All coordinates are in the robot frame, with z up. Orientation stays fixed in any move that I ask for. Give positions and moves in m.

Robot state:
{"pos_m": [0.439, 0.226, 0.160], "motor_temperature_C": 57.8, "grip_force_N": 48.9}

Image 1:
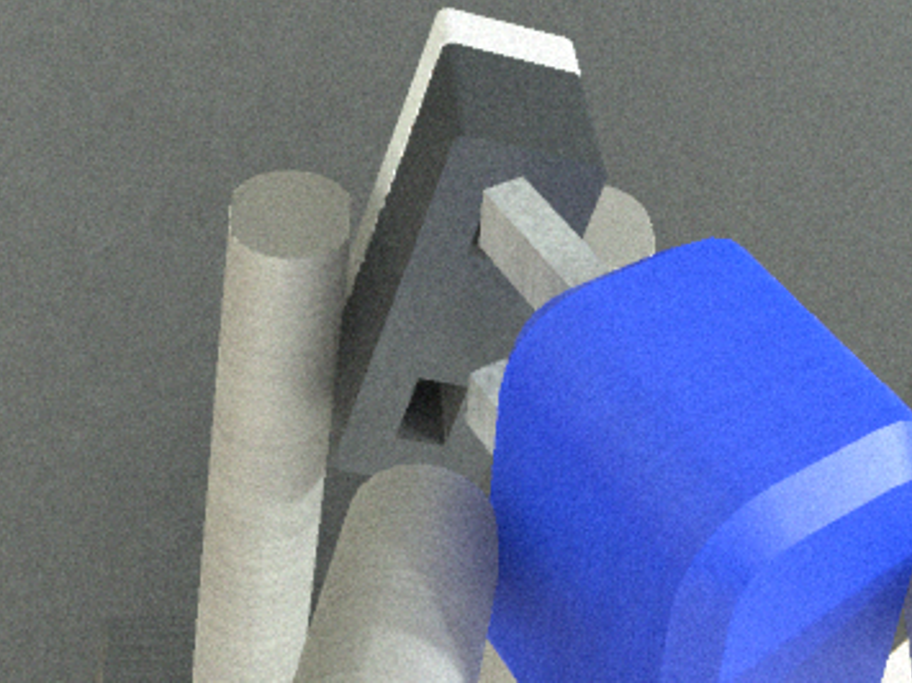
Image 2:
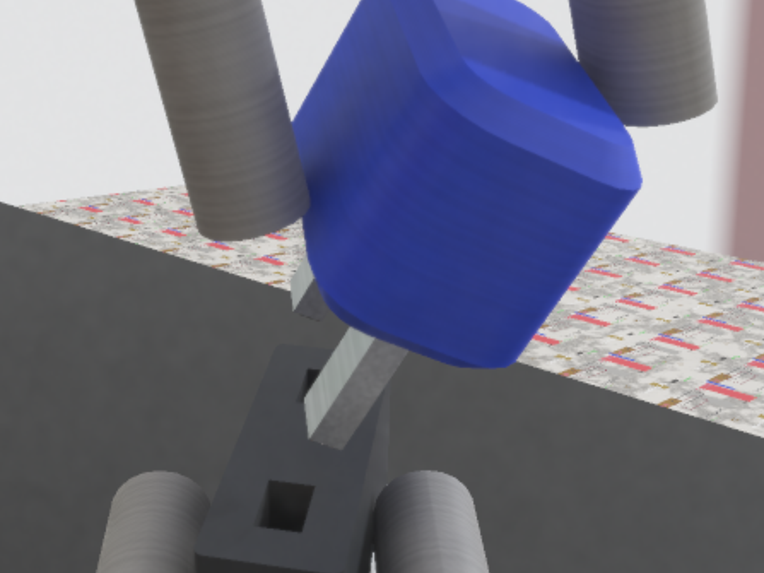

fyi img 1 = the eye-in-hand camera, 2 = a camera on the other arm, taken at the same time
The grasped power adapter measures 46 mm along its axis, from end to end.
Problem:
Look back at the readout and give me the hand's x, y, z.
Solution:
[0.439, 0.226, 0.160]
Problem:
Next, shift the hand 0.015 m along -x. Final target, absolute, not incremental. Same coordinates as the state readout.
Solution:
[0.424, 0.226, 0.160]
